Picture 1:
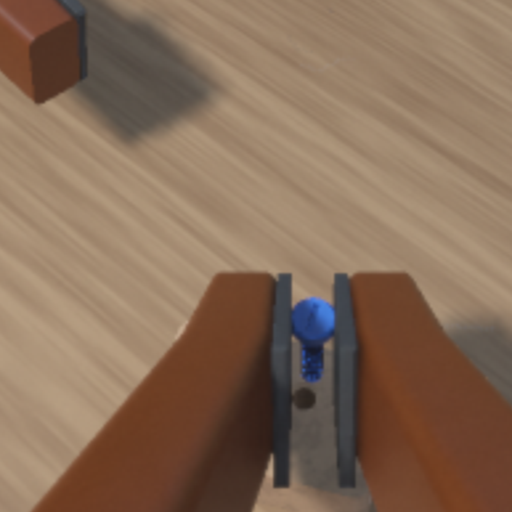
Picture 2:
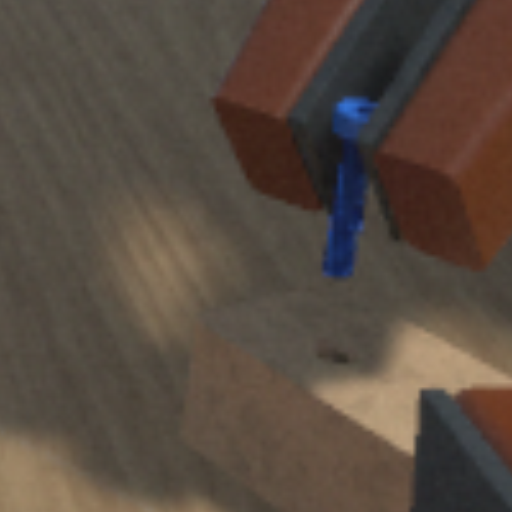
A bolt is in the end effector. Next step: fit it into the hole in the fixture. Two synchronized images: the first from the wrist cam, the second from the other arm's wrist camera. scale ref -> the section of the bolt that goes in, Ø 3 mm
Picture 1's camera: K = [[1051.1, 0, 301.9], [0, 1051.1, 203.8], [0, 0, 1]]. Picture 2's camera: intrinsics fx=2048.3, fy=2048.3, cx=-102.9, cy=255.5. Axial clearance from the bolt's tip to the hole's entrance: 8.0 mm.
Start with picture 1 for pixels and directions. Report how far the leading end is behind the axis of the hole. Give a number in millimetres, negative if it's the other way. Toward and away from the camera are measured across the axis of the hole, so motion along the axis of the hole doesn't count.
0.1

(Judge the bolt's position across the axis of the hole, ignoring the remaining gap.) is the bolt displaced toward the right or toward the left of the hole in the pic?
toward the right

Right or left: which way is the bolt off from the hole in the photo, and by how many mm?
Right, 1.1 mm

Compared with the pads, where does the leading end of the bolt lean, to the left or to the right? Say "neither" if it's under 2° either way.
neither
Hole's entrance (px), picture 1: [303, 397]
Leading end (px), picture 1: [311, 373]
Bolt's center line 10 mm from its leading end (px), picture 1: [312, 340]
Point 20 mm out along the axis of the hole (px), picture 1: [304, 334]
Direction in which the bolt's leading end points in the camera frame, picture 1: [0.00, 0.55, 0.84]
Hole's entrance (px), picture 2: [332, 351]
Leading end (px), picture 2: [336, 272]
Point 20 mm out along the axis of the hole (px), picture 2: [368, 158]
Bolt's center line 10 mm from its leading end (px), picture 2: [354, 174]
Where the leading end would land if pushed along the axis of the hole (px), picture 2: [323, 348]
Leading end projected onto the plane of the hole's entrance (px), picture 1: [311, 396]

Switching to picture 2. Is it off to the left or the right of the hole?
left
